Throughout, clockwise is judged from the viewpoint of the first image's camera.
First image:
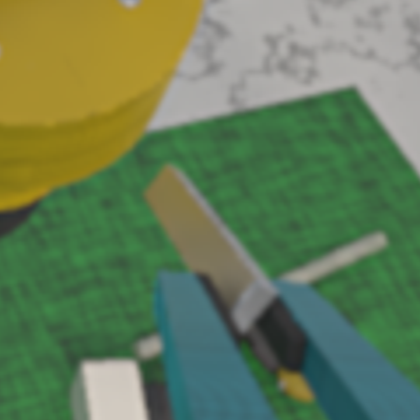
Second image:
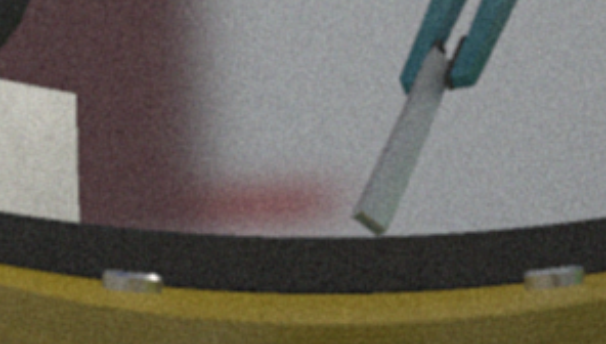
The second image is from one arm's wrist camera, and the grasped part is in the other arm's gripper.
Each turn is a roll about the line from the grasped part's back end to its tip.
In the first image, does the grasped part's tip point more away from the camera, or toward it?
away

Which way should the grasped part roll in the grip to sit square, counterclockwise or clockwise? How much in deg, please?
31° counterclockwise

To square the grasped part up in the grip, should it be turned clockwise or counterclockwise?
counterclockwise
